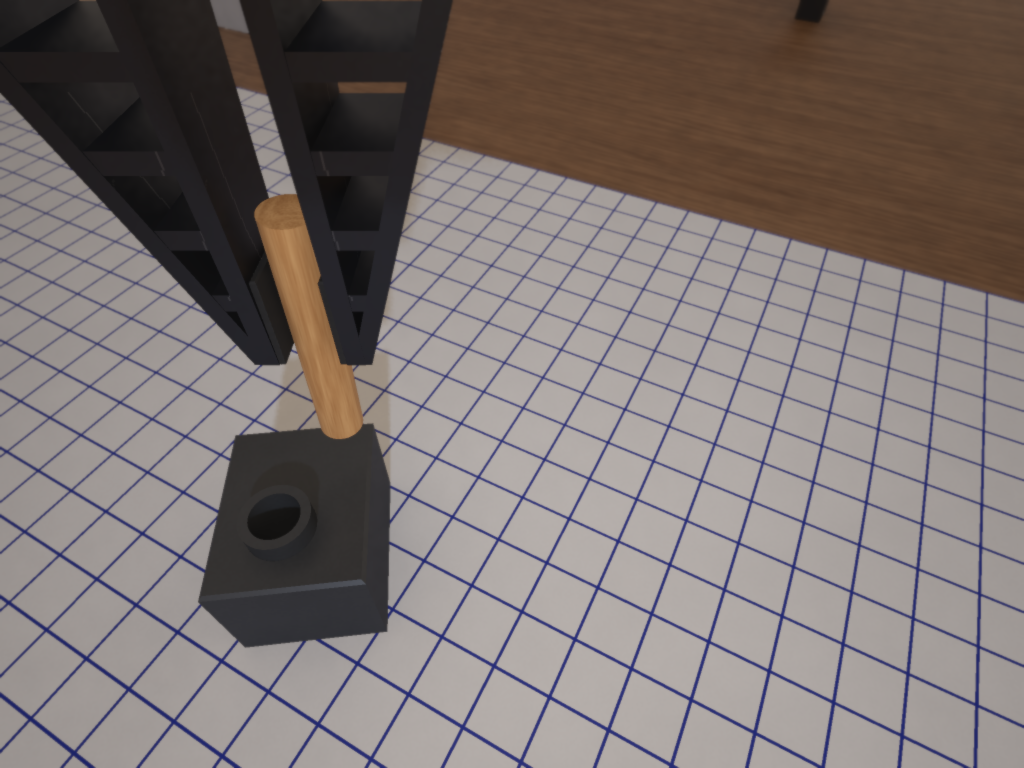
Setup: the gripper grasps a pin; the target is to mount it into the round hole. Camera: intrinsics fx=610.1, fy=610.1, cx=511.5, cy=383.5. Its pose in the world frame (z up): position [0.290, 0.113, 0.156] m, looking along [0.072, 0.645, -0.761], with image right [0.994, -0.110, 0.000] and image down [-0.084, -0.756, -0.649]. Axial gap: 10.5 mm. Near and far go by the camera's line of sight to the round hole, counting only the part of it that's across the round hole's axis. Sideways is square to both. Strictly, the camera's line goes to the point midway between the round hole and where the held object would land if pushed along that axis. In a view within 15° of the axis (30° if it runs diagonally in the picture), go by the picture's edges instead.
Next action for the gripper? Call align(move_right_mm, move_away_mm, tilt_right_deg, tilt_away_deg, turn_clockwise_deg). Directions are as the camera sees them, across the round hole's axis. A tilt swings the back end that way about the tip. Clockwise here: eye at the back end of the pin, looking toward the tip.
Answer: align(-21.0, -7.9, -2, 2, 0)
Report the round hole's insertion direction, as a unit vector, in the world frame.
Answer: [0.00, 0.00, -1.00]
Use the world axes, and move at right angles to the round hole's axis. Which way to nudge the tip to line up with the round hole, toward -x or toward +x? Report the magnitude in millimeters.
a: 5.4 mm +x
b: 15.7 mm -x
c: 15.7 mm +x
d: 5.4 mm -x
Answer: b
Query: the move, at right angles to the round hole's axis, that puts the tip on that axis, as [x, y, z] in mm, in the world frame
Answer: [-15.7, -16.1, 0.0]
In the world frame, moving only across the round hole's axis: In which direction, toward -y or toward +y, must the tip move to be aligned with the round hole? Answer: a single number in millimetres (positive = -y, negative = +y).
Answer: 16.1
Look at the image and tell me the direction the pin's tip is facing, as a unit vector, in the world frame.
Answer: [-0.06, 0.02, -1.00]
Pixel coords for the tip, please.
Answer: x=342, y=421
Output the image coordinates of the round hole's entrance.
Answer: x=274, y=516
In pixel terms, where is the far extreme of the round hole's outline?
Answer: x=266, y=496
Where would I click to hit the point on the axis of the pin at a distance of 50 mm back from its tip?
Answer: x=293, y=238
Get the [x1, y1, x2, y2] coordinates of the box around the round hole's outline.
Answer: [247, 493, 300, 540]
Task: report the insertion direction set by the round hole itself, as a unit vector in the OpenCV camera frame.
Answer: [0.00, 0.65, 0.76]
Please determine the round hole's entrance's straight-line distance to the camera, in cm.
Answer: 14.5 cm
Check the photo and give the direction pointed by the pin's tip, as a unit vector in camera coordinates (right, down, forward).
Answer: [-0.06, 0.64, 0.77]
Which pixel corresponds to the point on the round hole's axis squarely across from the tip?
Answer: x=258, y=491
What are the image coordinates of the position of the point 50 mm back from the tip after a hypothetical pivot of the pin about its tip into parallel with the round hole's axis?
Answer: x=276, y=234
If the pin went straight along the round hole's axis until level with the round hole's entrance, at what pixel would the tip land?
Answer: x=351, y=448
